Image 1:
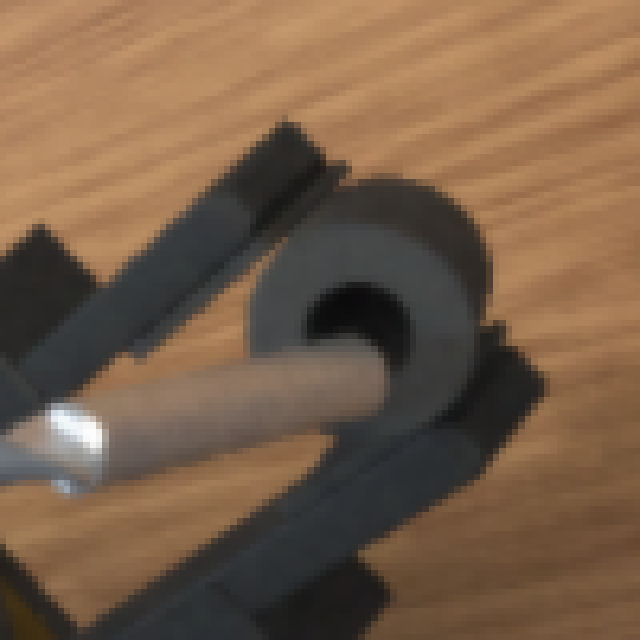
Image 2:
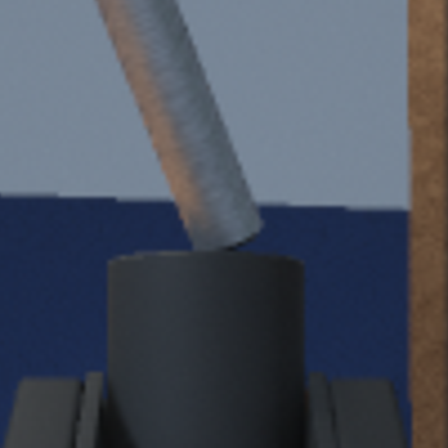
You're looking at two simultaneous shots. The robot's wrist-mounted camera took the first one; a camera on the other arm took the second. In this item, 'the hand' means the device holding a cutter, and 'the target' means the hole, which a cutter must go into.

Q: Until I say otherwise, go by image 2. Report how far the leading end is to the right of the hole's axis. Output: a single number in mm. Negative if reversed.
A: 2.7
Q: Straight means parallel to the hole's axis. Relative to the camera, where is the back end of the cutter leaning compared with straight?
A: Toward the camera
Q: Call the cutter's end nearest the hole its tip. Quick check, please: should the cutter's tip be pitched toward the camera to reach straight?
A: Yes
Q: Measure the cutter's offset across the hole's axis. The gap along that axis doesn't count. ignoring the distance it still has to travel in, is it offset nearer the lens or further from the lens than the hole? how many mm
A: nearer the lens, 2.5 mm
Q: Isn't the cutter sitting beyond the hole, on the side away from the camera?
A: No
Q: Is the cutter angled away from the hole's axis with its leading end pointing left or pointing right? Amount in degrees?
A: Right, 21 degrees
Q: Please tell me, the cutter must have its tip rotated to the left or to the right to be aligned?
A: To the left.
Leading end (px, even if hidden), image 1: (357,375)
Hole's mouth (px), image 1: (358,333)
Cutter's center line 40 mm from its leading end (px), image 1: (68,449)
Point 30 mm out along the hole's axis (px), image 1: (321,410)
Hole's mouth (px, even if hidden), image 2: (206,261)
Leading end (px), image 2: (231,243)
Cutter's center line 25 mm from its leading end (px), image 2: (146,28)
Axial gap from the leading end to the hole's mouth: 1.7 mm
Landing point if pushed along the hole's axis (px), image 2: (231,259)
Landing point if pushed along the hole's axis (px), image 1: (359,371)
